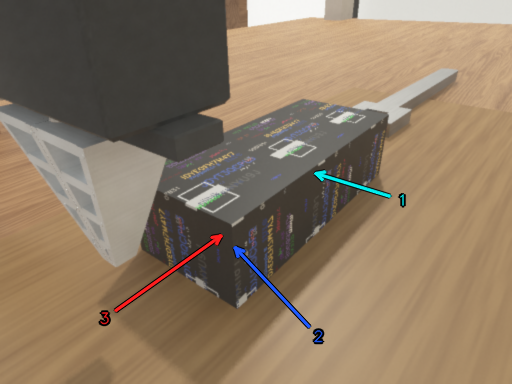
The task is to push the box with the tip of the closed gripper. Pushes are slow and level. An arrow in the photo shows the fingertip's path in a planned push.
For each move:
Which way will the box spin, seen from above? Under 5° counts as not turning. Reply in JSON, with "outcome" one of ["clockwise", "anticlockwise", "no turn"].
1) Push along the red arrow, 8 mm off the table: {"outcome": "no turn"}
